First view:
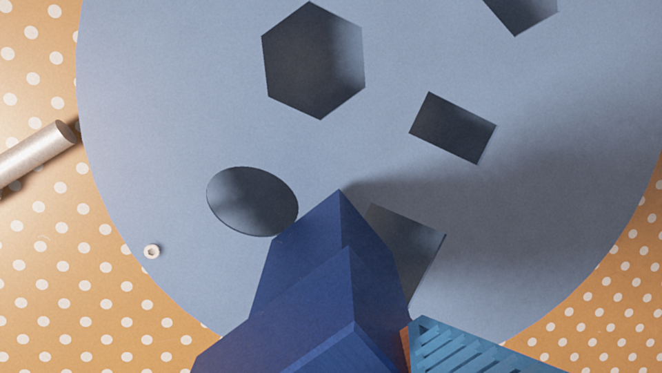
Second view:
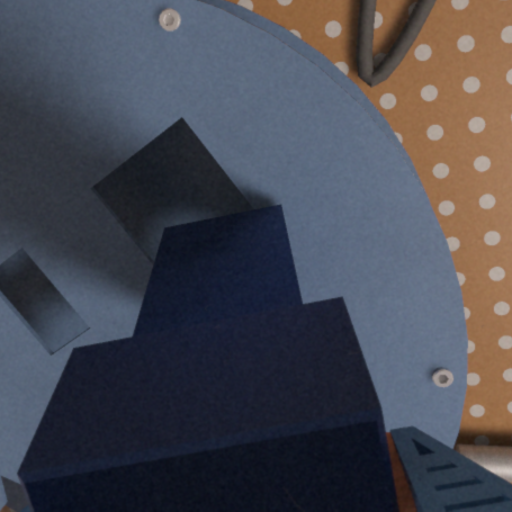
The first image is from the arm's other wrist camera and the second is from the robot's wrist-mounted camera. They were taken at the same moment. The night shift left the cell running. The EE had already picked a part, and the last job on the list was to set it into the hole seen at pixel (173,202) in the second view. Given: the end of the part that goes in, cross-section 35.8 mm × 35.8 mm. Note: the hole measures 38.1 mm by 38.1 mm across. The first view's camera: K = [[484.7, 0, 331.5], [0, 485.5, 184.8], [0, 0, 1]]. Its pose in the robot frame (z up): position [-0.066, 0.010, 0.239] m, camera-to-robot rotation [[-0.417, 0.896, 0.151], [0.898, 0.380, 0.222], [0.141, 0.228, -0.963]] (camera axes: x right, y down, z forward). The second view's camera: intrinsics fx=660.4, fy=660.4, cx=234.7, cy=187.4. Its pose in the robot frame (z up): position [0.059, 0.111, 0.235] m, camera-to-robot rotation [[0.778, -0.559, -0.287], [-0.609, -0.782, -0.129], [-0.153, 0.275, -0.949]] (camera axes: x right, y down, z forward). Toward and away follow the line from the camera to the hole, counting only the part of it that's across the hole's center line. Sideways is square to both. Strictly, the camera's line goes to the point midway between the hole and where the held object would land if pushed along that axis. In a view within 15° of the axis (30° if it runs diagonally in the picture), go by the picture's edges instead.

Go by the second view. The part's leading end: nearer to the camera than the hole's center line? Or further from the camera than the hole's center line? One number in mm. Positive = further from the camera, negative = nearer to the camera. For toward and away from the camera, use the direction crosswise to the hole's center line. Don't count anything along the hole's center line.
7.6
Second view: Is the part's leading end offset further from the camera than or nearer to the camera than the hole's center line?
further
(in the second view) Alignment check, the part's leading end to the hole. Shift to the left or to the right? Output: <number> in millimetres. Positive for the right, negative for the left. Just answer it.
-26.6
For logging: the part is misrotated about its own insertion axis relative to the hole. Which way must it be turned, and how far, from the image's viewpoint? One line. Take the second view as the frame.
counterclockwise 26 degrees
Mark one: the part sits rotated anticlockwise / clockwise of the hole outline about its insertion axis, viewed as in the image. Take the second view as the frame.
clockwise
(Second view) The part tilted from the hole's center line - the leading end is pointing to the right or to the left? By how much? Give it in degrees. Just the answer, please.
left, 8°
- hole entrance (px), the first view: (390, 257)
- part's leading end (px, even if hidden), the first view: (332, 244)
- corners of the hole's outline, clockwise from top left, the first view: (371, 202), (447, 234), (408, 308), (333, 280)
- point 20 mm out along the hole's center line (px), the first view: (403, 276)
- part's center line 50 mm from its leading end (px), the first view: (332, 308)
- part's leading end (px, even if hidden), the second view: (235, 268)
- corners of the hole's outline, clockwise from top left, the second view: (90, 188), (182, 116), (259, 216), (166, 281)
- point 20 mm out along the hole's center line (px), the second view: (156, 223)
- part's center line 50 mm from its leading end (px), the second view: (235, 354)
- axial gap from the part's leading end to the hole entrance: 3.3 mm
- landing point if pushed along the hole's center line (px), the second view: (236, 264)
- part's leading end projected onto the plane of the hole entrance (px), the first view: (331, 242)
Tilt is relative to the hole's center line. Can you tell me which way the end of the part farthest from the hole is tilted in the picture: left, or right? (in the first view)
Left
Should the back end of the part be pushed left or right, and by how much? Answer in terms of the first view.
Right, 9°
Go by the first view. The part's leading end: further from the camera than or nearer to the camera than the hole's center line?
nearer
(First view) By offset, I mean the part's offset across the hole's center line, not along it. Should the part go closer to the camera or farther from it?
Farther
